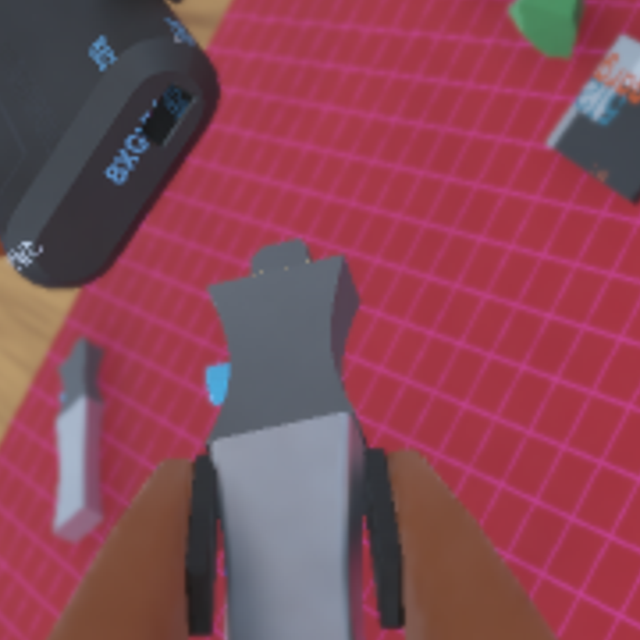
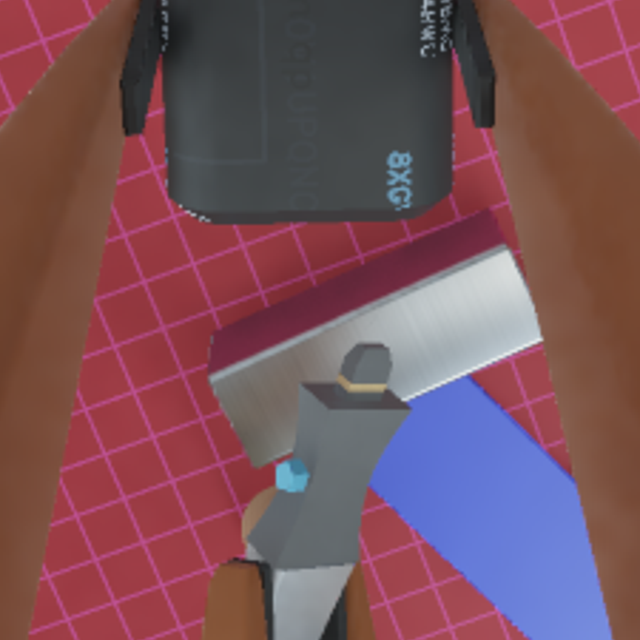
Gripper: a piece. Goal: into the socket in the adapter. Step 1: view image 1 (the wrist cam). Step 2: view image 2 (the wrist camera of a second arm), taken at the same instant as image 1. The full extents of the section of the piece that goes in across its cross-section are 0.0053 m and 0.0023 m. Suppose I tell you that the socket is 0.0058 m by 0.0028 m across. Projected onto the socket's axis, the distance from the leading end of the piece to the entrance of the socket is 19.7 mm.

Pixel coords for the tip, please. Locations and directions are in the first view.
(282, 248)

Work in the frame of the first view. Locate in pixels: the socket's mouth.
(166, 116)

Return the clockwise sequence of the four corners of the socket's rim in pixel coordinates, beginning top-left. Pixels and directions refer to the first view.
(172, 85), (194, 98), (161, 147), (138, 134)

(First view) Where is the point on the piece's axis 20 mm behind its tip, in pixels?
(288, 406)

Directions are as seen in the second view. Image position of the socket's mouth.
(385, 204)

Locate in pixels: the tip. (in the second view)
(374, 345)

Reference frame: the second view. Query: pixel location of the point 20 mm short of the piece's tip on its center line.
(317, 508)

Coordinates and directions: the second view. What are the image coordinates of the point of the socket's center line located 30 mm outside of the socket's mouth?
(387, 463)

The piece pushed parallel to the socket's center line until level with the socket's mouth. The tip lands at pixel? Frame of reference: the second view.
(372, 179)

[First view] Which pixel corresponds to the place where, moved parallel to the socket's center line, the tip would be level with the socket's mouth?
(217, 155)

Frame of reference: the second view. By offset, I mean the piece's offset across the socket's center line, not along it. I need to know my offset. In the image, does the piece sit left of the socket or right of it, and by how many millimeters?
Left of it, 1 mm

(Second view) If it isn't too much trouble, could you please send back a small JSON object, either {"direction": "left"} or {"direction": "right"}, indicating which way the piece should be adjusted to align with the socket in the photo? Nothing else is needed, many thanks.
{"direction": "right"}

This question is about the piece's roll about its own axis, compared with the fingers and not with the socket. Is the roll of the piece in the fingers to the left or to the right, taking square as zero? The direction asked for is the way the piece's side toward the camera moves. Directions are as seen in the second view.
Left

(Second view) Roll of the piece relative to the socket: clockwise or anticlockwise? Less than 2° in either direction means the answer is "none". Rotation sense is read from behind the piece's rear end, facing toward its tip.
Clockwise

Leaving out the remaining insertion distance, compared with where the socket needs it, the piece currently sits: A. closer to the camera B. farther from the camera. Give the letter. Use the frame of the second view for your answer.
B

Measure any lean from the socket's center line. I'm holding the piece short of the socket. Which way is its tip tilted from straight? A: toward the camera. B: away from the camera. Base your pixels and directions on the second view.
B

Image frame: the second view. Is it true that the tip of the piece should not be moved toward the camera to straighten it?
No
